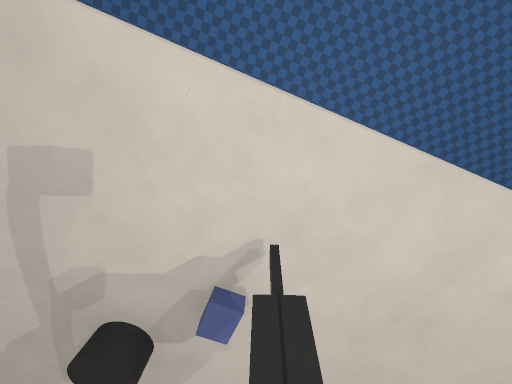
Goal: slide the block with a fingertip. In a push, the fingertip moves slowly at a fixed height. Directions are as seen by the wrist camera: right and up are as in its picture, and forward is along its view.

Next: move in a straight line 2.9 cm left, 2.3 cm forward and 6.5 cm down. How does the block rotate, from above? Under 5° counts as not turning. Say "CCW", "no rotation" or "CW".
CW

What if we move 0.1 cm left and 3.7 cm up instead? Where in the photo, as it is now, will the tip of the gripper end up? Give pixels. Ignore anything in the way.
(272, 204)
